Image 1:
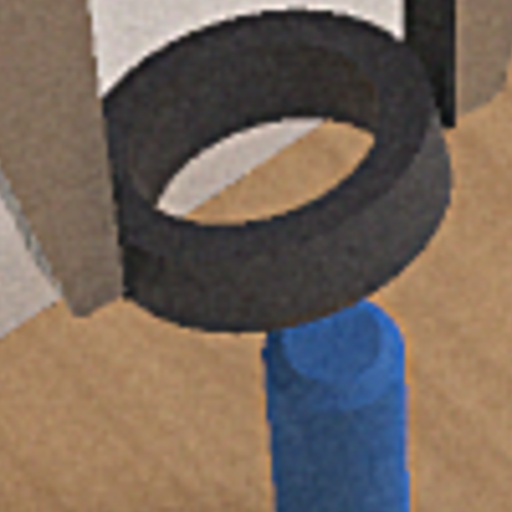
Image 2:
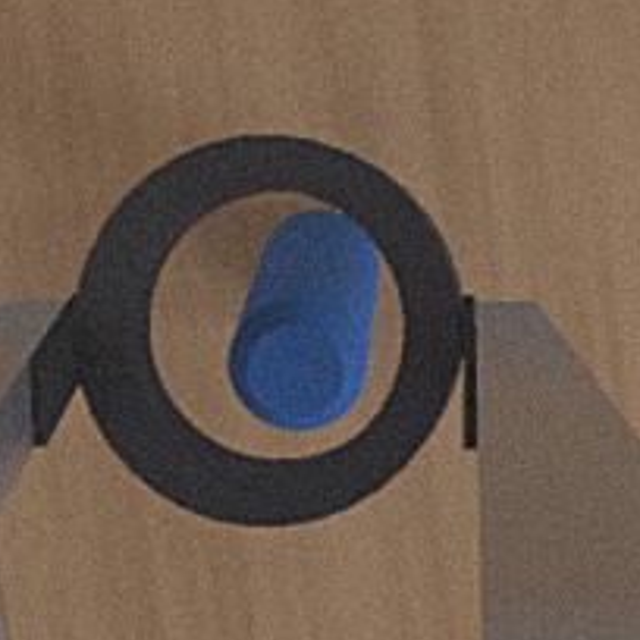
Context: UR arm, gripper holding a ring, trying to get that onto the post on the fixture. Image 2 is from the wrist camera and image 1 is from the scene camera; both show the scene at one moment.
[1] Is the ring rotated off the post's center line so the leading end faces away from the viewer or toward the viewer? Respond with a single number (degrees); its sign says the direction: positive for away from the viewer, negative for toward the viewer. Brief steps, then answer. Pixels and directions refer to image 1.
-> Leading end at (277, 207)
10 mm back along its center line: (250, 124)
If it were straight, that would be at (272, 139)
The difference has a component of 19.2 px away from the viewer
At about 9.2 px/mm, that's 19.2 / 9.2 = 2.1 mm
Its tail end leans asin(2.1 / 10) = 12° that way, so its leading end points toward the viewer
Answer: -12
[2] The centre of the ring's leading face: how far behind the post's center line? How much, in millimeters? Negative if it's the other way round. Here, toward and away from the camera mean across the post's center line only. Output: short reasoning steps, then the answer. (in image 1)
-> Image 1: leading end at (277, 207), post at (332, 340)
Image 2: leading end at (280, 324), post at (295, 372)
Let g be the gap along the axis, d the offset away from image 1's camera, and s the offset to the right in image 1
s ≈ -4.2 mm
In image 1 it looks 12.0 mm out along the axis: 0.57 g + 0.82 d + 0.01 s = 12.0
In image 2 it looks -3.7 mm out along the axis: 0.34 g - 0.91 d + 0.25 s = -3.7
Solving: g = 11.0 mm, d = 7.0 mm
Answer: 7.0
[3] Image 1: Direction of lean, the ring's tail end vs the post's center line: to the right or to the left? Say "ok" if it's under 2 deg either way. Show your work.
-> Leading end at (277, 207)
10 mm back along its center line: (250, 124)
If it were straight, that would be at (272, 139)
The difference has a component of 20.8 px to the left
At about 11.39 px/mm, that's 20.8 / 11.39 = 1.8 mm
Its tail end leans asin(1.8 / 10) = 10° that way, so its leading end points to the right
Answer: left
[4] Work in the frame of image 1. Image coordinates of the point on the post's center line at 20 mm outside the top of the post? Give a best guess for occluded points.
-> (325, 209)
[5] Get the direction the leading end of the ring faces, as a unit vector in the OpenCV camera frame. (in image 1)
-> [0.19, 0.61, 0.77]
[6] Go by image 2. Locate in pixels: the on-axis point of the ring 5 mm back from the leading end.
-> (271, 327)
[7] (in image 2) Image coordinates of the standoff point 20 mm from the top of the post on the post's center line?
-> (275, 452)
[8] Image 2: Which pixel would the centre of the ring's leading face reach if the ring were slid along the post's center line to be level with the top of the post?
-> (290, 287)
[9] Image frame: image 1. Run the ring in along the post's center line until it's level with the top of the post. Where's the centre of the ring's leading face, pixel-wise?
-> (282, 279)
